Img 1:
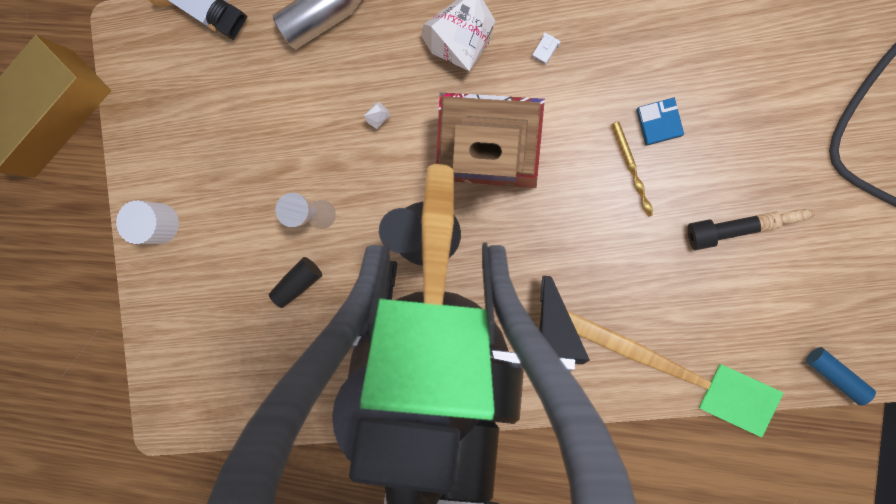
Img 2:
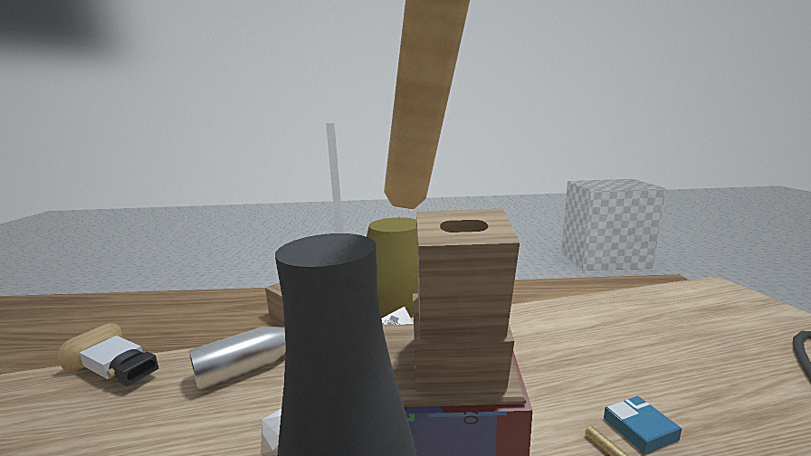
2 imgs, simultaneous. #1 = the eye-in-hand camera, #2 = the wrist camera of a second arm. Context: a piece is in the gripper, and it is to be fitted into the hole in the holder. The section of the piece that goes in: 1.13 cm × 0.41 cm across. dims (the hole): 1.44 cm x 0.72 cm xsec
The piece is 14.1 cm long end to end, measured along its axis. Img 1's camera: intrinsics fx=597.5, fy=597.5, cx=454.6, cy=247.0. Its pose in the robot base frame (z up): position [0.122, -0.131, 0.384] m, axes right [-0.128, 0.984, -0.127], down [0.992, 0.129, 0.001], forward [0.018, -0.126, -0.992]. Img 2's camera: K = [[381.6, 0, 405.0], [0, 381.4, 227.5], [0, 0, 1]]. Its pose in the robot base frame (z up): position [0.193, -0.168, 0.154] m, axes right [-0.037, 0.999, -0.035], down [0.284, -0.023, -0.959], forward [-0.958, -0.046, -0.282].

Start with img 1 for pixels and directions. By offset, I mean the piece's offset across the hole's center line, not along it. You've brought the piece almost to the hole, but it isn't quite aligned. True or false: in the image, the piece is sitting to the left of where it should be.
True
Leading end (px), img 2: (403, 204)
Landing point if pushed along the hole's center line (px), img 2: (404, 240)

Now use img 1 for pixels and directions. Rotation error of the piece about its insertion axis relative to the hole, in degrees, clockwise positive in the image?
+5

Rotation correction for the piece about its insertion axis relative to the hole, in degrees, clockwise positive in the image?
-5
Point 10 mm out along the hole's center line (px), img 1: (483, 152)
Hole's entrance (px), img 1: (485, 150)
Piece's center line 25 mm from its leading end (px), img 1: (439, 191)
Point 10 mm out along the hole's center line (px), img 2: (465, 195)
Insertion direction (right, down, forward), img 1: [0.15, -0.24, 0.96]
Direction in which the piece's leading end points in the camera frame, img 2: [-0.13, 0.69, 0.72]
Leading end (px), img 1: (440, 167)

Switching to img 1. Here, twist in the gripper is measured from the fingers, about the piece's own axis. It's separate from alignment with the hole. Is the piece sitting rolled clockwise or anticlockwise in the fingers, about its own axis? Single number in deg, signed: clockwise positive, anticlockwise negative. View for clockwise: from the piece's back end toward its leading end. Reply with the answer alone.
7

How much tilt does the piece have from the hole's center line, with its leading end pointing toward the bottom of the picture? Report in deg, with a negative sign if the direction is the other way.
-16
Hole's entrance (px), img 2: (463, 225)

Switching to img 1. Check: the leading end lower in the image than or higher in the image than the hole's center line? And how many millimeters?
Lower, 6.1 mm

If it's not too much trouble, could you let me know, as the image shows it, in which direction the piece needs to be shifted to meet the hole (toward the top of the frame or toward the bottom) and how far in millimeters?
Toward the top of the frame, 6.1 mm

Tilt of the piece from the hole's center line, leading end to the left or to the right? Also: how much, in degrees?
Left, 8°
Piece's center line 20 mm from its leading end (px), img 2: (413, 141)
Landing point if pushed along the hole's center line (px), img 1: (444, 164)
